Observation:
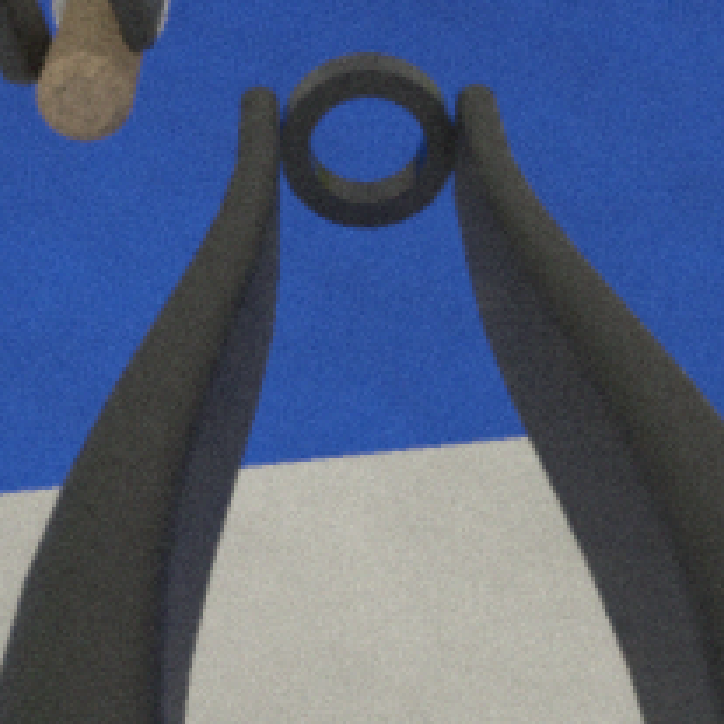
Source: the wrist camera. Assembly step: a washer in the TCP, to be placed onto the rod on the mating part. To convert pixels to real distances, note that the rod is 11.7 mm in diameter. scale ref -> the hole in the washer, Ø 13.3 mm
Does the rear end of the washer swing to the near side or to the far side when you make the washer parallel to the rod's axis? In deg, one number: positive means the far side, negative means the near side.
0
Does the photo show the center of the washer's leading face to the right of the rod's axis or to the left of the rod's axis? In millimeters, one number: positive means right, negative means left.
33.6
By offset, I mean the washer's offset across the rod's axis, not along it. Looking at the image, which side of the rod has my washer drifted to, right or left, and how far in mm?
Right, 33.6 mm
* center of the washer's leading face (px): [365, 130]
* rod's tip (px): [82, 104]
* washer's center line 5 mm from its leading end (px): [367, 149]
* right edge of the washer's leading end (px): [450, 137]
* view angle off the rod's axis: 26°
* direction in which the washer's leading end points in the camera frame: [0.00, -0.37, 0.93]
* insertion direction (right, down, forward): [0.00, -0.37, 0.93]
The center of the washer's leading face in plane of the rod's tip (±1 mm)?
no
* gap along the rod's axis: 5.9 mm
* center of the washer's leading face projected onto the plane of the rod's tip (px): [363, 109]
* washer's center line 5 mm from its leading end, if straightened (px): [367, 149]
